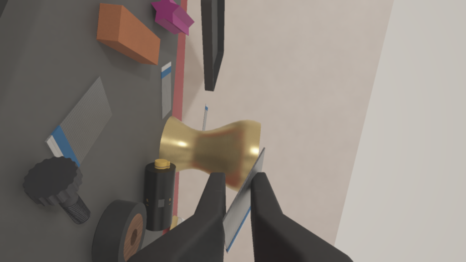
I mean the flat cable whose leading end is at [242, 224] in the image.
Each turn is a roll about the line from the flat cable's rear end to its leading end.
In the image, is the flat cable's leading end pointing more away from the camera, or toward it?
away
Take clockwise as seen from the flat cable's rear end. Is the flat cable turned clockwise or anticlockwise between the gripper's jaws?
clockwise
